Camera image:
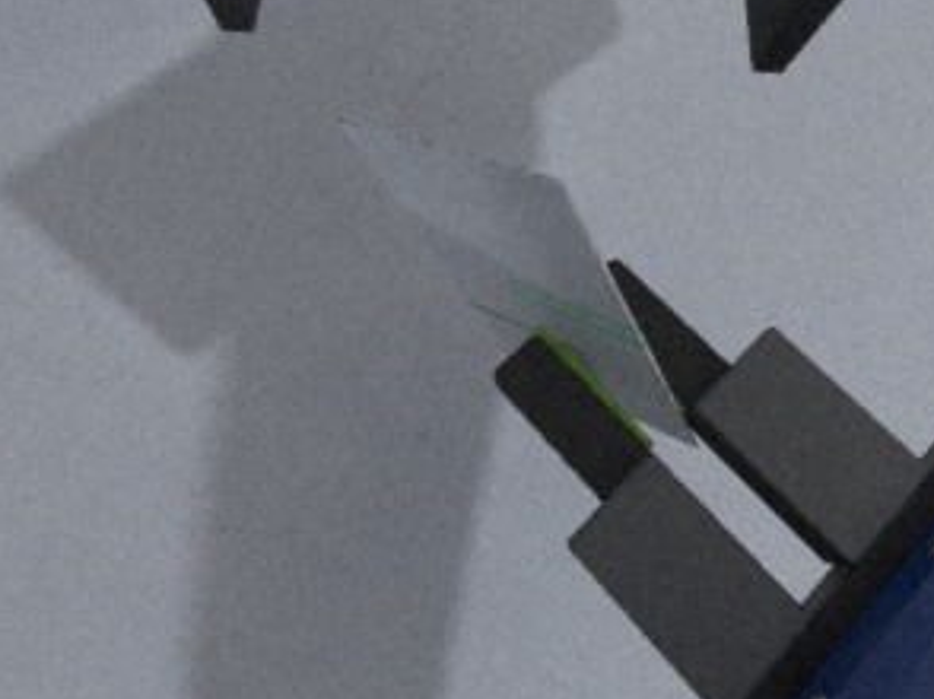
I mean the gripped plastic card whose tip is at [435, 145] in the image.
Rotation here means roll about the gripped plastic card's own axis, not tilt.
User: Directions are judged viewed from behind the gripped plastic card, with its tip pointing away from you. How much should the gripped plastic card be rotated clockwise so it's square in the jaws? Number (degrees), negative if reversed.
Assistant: -14.3
